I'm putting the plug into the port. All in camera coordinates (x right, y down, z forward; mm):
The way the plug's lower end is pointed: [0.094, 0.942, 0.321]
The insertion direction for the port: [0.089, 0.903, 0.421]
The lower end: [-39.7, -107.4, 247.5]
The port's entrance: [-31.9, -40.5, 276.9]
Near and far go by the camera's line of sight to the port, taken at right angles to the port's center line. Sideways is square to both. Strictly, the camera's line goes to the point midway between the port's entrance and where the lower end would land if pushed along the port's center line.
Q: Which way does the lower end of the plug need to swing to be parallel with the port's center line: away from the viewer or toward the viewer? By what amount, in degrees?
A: 6° away
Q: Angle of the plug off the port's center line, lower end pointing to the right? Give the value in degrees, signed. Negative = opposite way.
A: -1
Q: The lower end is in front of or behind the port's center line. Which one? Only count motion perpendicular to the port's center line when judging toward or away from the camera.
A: behind
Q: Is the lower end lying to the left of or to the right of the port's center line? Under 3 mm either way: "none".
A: none
